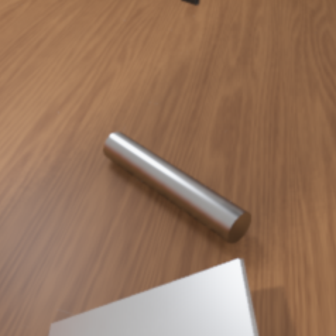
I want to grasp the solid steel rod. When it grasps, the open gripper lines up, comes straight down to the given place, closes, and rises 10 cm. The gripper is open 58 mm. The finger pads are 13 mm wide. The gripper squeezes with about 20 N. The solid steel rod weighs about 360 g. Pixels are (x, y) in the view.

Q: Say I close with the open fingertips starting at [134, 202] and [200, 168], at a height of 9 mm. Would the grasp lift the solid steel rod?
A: Yes.
